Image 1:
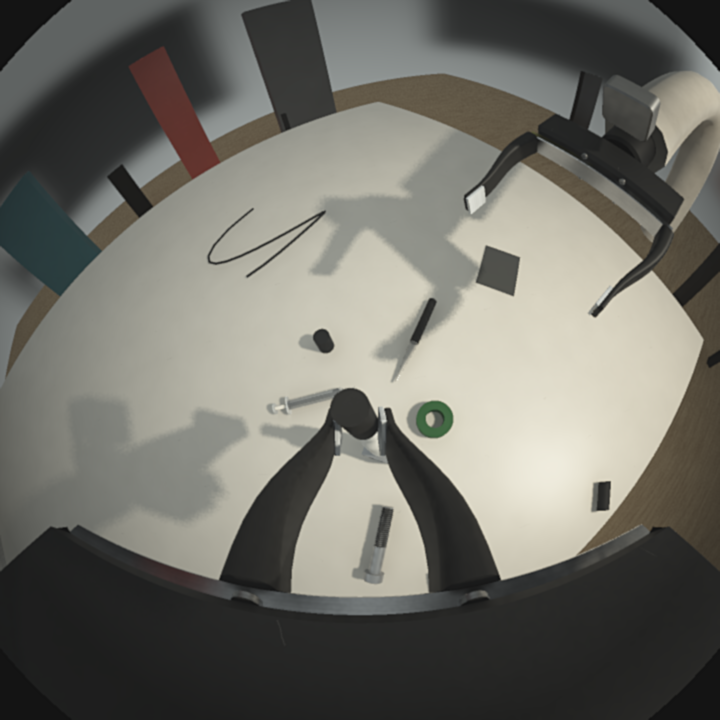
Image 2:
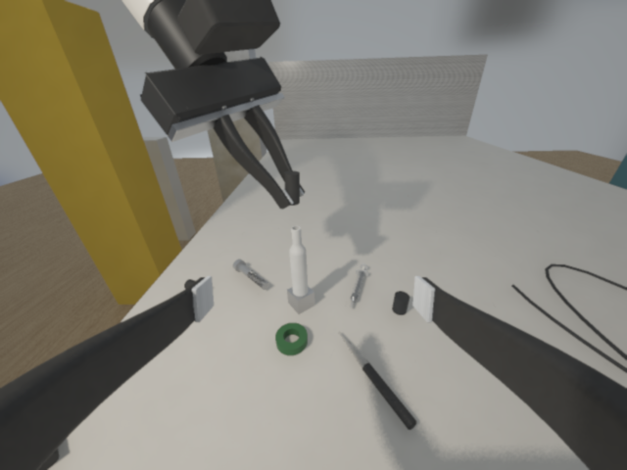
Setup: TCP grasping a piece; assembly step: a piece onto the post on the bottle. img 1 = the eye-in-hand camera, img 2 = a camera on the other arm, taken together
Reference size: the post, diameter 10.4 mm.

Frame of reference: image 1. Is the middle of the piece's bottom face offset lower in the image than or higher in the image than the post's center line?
Lower
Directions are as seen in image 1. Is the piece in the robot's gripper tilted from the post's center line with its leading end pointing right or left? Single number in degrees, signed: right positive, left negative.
2
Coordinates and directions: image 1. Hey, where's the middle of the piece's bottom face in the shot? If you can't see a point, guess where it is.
(363, 424)
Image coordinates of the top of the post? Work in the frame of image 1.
(369, 429)
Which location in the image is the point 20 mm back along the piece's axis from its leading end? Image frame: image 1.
(355, 414)
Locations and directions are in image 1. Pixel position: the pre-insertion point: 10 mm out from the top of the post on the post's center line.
(367, 426)
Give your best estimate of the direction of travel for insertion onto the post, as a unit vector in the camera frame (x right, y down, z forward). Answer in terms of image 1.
[0.13, 0.39, 0.91]
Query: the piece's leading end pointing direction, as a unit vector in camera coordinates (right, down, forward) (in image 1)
[0.17, 0.41, 0.89]
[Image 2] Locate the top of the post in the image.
(296, 228)
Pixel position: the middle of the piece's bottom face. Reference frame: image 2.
(292, 202)
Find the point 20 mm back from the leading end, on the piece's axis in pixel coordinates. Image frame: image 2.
(292, 184)
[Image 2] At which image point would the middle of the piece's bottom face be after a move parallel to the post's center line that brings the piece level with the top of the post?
(294, 227)
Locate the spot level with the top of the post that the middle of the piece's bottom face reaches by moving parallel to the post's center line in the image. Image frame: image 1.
(369, 433)
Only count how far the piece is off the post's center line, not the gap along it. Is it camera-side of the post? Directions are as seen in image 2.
No.
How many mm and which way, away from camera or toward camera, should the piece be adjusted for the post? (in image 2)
2 mm toward the camera.
